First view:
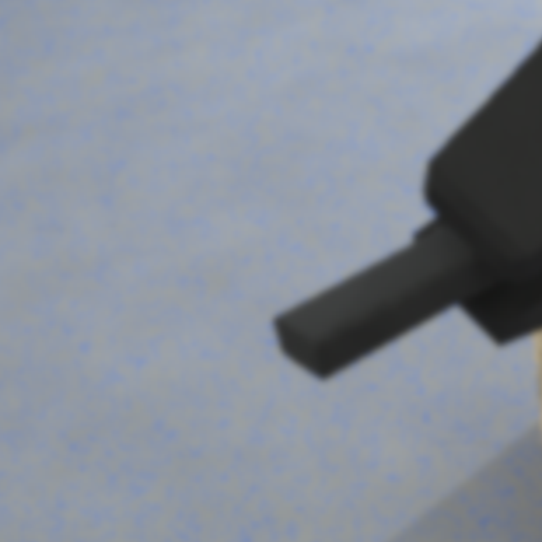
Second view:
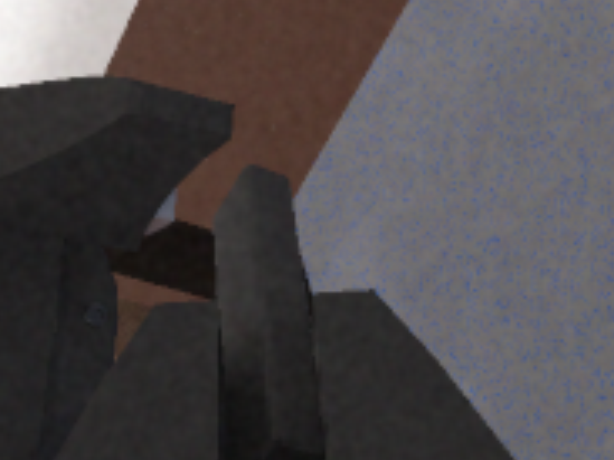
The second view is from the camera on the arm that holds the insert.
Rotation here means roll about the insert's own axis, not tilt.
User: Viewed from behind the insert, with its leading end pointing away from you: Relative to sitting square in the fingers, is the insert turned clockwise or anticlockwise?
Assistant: Clockwise

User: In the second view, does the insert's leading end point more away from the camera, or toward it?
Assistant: Away
